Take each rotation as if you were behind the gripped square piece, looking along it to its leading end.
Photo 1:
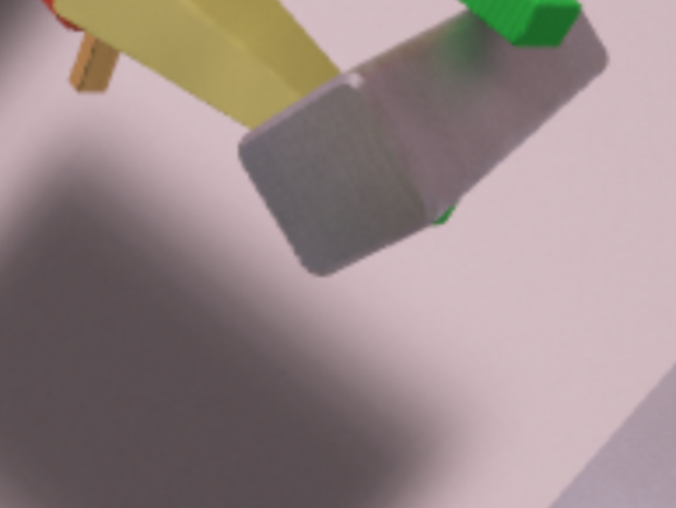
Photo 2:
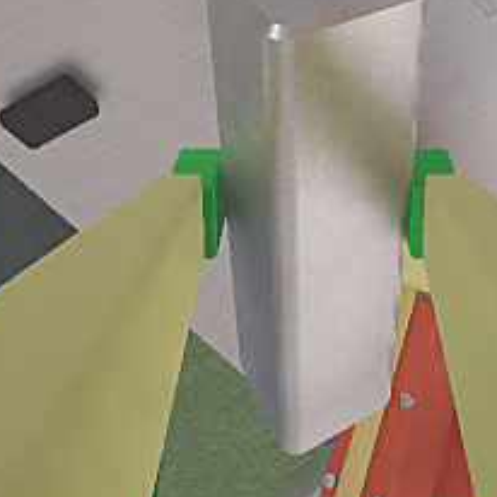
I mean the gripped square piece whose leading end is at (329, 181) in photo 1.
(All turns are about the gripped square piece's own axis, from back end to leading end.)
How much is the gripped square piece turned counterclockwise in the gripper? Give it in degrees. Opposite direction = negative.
28.5
